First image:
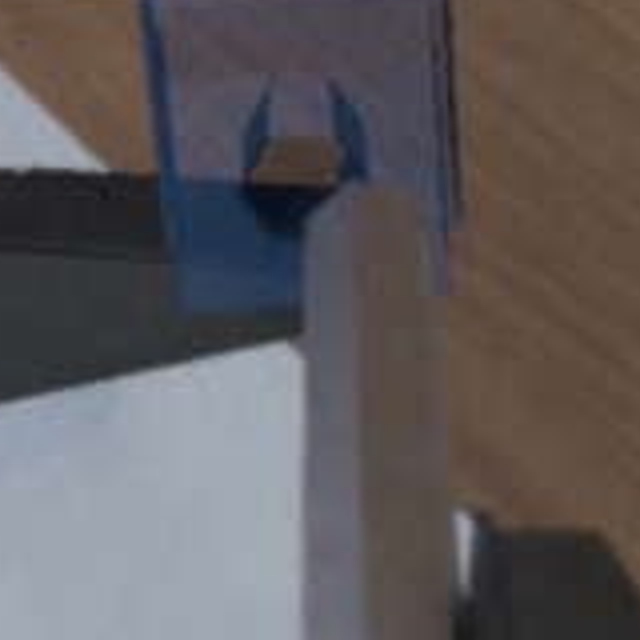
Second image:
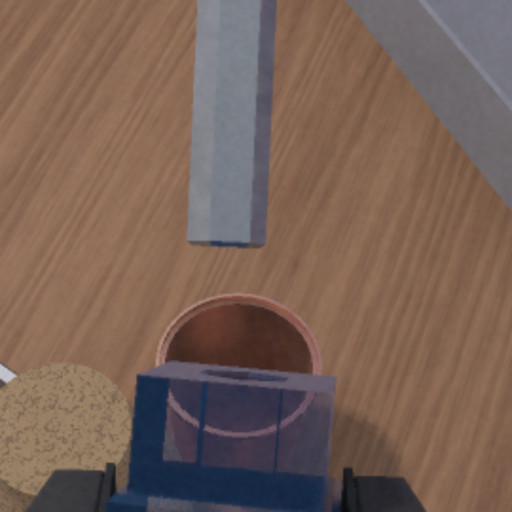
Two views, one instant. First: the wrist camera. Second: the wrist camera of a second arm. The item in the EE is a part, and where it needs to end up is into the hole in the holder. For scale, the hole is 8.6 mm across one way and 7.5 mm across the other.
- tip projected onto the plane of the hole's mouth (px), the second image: (215, 369)
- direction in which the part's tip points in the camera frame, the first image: [0.05, -0.39, 0.92]
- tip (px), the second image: (226, 246)
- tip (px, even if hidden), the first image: (367, 232)
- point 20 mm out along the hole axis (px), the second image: (261, 169)
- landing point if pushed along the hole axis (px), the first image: (361, 142)
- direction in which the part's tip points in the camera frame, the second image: [-0.05, 1.00, 0.00]
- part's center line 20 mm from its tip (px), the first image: (375, 397)

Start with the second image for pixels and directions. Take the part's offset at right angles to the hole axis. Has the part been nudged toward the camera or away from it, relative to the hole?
Away from it

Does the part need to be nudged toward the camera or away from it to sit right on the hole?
Toward it

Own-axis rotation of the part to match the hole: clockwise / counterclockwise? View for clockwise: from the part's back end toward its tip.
counterclockwise
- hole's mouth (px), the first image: (305, 190)
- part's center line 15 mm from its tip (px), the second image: (232, 97)

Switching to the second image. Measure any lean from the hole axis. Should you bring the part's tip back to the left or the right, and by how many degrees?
The left, 2°

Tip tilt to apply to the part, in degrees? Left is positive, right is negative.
+2°
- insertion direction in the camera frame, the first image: [0.03, -0.43, 0.90]
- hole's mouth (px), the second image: (244, 375)

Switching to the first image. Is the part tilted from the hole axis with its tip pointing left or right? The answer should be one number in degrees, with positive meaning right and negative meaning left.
1

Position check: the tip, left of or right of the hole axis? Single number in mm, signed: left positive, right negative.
-4

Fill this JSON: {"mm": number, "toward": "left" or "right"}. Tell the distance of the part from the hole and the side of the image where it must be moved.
{"mm": 4, "toward": "left"}
